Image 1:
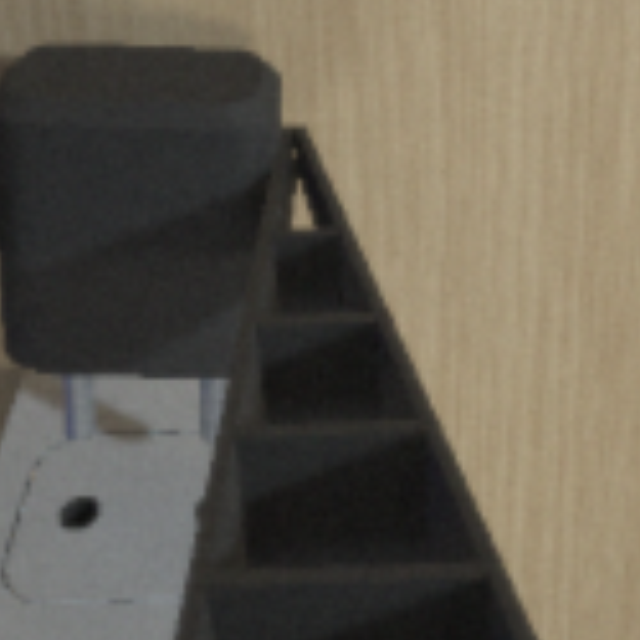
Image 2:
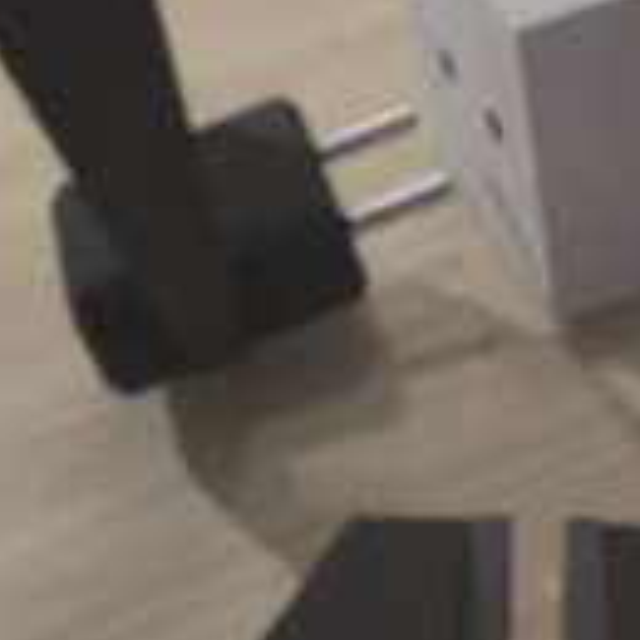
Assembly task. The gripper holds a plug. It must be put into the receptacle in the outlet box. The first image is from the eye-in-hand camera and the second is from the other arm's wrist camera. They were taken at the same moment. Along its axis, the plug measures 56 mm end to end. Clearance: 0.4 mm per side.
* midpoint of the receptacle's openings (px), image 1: (147, 511)
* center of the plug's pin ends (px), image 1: (148, 434)
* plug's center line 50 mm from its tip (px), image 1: (139, 116)
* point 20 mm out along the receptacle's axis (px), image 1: (128, 405)
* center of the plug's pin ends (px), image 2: (432, 148)
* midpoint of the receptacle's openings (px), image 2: (470, 94)
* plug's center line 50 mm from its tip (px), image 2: (119, 277)
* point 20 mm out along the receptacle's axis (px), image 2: (345, 137)
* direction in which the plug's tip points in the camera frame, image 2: [0.92, -0.37, 0.13]
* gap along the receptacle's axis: 7 mm
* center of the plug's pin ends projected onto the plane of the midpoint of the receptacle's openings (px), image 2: (476, 132)
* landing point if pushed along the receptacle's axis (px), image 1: (154, 471)
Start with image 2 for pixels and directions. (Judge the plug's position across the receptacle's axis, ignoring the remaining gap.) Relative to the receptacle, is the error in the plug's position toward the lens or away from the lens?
Away from the lens
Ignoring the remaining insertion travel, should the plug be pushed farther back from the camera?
No.
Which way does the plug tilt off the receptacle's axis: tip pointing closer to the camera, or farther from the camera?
closer
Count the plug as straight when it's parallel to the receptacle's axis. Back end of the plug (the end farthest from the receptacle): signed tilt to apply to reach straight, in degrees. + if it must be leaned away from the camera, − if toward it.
-8.1°
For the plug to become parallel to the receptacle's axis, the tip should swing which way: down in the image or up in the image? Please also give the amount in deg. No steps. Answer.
down, 3.2 deg
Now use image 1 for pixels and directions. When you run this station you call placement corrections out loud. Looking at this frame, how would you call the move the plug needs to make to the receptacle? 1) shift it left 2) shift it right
1
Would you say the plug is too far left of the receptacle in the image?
No
